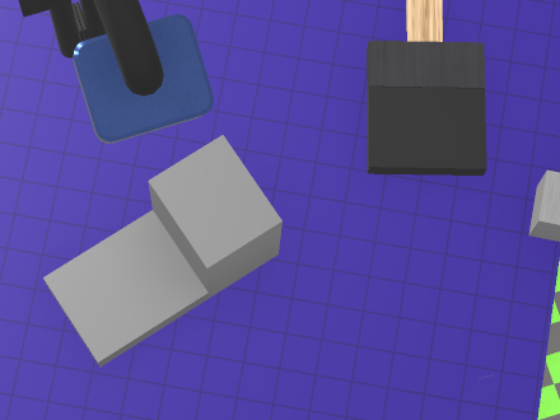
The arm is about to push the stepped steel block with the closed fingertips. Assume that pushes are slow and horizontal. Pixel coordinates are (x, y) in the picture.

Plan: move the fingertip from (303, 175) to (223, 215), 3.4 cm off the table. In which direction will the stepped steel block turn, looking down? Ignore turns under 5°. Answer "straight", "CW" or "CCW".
straight
